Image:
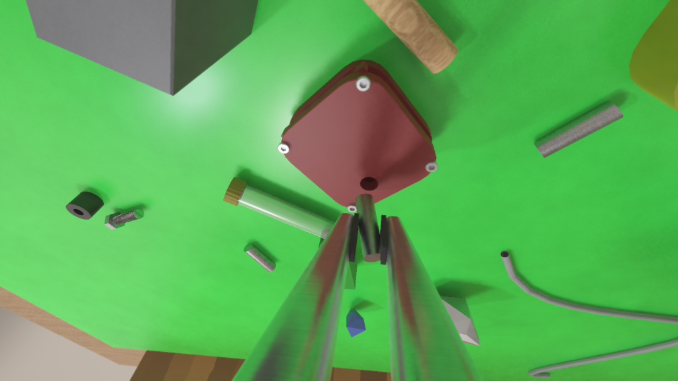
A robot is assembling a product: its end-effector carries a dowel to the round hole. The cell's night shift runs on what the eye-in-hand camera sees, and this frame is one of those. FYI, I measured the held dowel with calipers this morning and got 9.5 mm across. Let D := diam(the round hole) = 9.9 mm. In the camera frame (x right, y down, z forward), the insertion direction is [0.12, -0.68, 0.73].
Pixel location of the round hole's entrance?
(369, 184)
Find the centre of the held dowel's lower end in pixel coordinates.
(364, 198)
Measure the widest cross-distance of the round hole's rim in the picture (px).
18
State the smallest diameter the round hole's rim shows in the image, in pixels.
14
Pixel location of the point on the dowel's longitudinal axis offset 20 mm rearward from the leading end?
(369, 232)
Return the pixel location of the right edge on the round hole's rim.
(378, 184)
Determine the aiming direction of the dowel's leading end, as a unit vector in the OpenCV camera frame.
[-0.08, -0.80, 0.60]
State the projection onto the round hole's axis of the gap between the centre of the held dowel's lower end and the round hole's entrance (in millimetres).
9.0
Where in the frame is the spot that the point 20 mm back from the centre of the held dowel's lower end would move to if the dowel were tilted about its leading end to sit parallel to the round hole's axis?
(361, 228)
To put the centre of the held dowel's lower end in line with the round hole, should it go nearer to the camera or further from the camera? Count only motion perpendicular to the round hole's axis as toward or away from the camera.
nearer
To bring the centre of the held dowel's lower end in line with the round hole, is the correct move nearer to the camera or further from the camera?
nearer
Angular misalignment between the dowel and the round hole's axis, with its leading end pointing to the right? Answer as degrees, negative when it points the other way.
-11
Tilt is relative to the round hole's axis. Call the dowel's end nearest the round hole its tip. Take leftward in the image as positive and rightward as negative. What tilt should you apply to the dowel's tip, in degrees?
-11°
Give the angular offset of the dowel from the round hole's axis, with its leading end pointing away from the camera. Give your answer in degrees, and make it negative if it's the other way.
-10
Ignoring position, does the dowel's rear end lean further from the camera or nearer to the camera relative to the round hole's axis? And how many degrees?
10 degrees further
